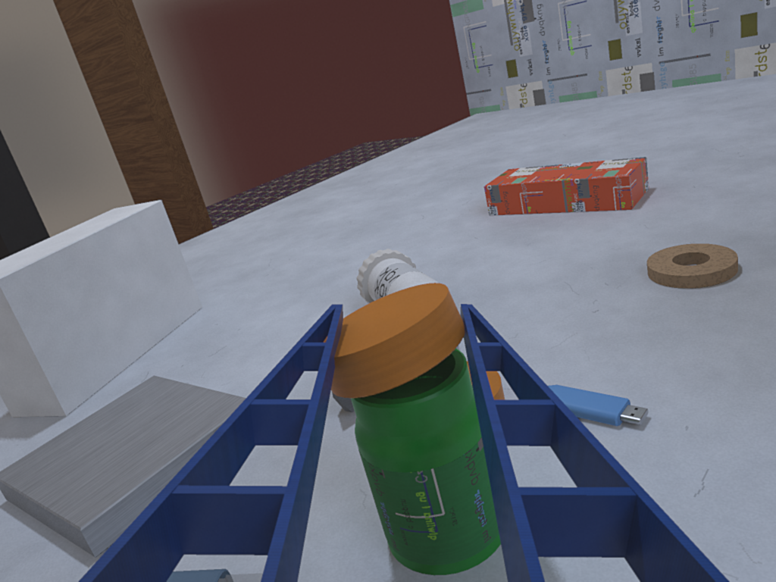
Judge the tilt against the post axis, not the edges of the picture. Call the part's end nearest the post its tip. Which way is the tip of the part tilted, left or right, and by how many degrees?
Right, 11 degrees
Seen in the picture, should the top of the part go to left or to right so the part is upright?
right
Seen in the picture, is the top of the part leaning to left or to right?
left
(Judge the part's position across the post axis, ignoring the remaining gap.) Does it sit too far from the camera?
No.
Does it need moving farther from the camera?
Yes.
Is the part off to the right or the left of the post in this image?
The left
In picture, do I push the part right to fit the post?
Yes
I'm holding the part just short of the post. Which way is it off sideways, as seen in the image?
Left.
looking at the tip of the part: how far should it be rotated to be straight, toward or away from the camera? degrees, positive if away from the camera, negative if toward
+8°
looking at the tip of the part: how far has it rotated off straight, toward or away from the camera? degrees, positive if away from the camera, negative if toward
-8°
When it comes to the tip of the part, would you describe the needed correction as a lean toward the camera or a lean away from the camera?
Away
